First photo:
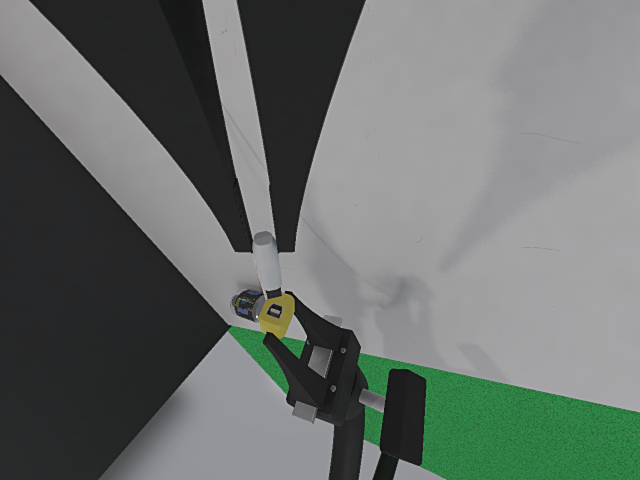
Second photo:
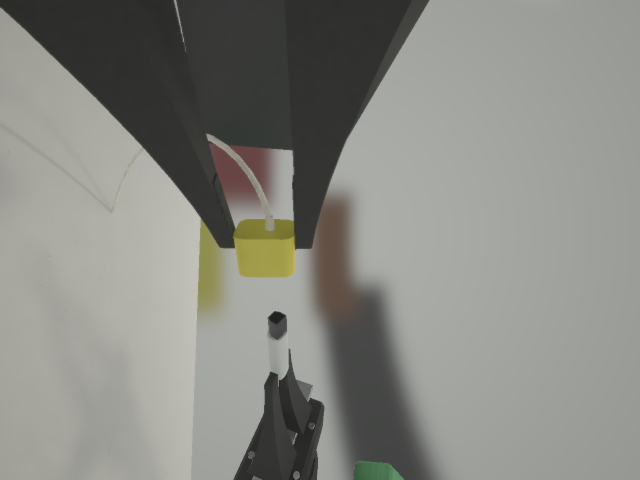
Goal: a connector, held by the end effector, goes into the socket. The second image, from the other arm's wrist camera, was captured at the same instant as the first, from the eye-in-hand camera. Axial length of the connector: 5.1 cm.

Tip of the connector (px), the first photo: (273, 292)
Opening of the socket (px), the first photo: (275, 310)
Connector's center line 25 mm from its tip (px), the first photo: (269, 269)
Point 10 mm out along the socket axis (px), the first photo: (274, 304)
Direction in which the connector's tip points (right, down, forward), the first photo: [-0.03, 0.61, 0.79]
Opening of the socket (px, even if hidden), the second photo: (272, 267)
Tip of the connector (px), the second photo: (276, 316)
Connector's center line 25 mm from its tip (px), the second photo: (278, 347)
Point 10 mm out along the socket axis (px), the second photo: (273, 284)
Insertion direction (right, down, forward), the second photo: [0.03, -0.87, -0.49]
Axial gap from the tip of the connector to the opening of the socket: 31 mm
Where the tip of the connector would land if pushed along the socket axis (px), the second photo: (273, 269)
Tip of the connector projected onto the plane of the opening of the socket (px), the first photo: (276, 312)

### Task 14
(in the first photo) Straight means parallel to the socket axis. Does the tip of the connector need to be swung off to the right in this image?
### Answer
No.

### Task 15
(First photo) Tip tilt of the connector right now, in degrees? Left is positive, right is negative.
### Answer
-2°

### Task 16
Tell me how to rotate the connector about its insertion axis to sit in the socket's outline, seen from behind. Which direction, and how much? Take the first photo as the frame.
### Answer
Clockwise, 35 degrees

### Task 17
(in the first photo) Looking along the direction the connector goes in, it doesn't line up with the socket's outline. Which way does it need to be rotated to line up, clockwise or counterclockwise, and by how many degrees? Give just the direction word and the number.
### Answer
clockwise 35

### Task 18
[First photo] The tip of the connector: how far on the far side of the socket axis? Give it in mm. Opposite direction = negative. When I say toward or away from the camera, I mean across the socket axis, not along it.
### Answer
-1
